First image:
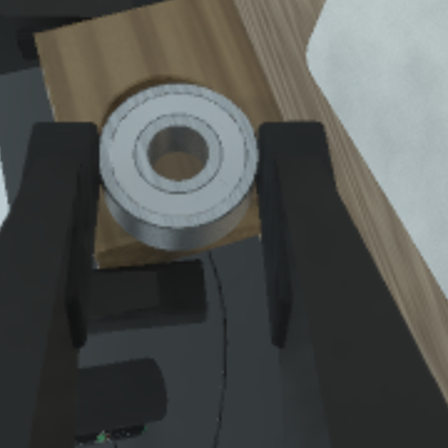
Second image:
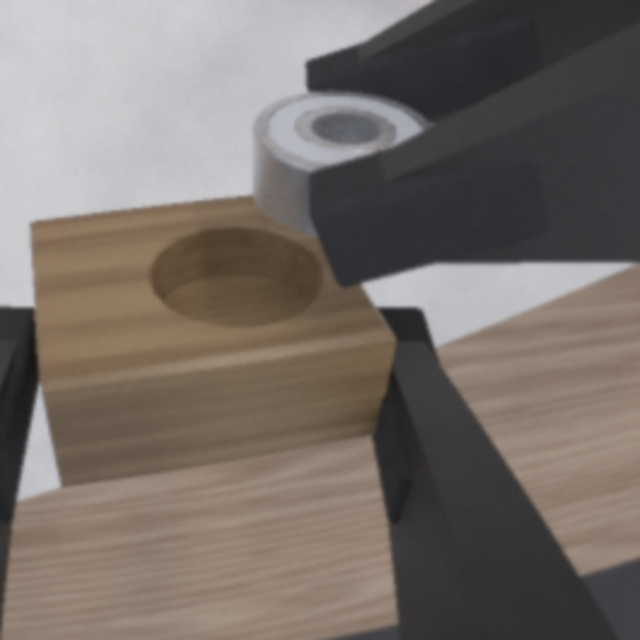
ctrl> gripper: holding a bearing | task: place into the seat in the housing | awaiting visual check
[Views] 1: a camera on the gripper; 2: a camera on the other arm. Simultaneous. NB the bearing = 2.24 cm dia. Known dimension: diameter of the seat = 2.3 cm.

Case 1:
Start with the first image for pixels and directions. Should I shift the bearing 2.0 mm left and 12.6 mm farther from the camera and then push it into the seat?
Not yet. Swing the bearing's rear end 2° right, pivoting on its leading end. Then make that move, and guide it straight in.
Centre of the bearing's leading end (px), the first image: (178, 178)
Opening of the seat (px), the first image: (168, 136)
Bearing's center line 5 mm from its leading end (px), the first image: (178, 164)
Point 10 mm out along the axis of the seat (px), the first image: (169, 108)
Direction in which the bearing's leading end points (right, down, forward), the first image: [-0.02, 0.46, 0.89]
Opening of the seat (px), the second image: (237, 270)
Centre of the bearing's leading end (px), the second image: (341, 190)
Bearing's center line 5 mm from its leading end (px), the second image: (343, 155)
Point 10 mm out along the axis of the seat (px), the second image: (238, 205)
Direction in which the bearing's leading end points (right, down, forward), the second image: [0.03, 0.76, 0.64]
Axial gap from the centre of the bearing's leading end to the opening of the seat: 12.3 mm
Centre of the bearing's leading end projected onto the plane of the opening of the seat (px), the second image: (332, 270)
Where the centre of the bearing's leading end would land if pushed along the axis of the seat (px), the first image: (175, 207)

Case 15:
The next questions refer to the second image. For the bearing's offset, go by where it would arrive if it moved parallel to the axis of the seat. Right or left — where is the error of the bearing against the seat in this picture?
Right

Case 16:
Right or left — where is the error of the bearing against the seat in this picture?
Right

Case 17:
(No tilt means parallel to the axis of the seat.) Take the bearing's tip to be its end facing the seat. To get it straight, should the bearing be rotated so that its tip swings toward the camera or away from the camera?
Toward the camera

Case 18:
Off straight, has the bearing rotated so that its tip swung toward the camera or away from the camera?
Away from the camera
